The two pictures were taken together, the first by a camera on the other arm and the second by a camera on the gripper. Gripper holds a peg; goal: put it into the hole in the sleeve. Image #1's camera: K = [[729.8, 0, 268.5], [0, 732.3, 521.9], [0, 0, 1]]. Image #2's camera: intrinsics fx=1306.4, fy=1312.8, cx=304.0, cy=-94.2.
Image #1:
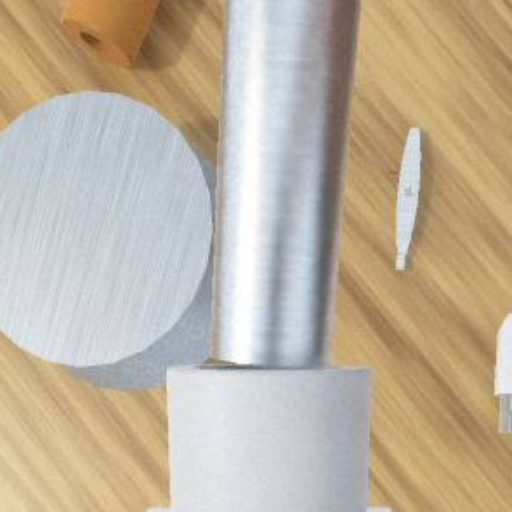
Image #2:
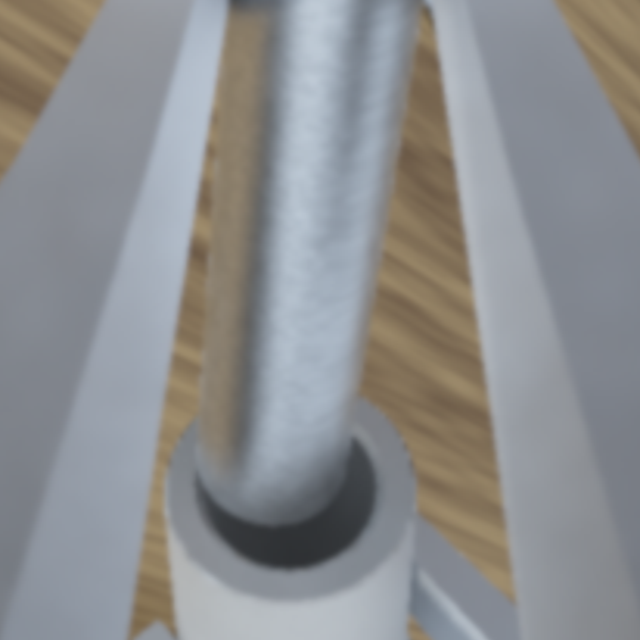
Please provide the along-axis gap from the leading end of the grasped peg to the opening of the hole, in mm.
1.0 mm

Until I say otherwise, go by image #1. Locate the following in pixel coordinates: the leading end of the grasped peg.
(270, 359)

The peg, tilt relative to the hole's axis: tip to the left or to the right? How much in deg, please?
Left, 4°

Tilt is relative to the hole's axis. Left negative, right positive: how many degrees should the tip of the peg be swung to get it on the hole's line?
4°

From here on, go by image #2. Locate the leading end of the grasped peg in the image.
(271, 454)

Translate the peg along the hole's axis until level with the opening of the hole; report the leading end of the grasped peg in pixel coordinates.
(272, 459)

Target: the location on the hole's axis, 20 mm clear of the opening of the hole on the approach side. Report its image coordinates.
(288, 370)

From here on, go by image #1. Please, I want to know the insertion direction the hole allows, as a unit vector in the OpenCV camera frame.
[0.00, 0.97, 0.25]

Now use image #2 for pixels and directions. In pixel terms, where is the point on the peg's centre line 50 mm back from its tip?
(307, 146)

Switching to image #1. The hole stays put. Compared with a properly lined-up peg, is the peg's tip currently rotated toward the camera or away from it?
The tip is rotated 3° away from the camera.

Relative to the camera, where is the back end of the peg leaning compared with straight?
Toward the camera

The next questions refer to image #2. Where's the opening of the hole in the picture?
(290, 480)

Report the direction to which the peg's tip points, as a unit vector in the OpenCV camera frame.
[-0.08, 0.84, 0.53]

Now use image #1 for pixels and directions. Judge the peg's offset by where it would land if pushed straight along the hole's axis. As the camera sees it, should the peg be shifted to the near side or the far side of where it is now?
the near side

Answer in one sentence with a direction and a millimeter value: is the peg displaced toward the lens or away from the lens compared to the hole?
It is displaced 3.6 mm away from the lens.

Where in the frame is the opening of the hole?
(269, 367)

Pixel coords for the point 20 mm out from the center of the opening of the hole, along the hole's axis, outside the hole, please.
(269, 222)

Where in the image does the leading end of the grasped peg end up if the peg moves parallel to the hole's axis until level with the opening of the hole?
(270, 366)

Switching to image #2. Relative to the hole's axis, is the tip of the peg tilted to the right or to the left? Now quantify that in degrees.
Left, 5°

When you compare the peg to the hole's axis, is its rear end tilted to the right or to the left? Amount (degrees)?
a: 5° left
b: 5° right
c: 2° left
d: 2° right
b
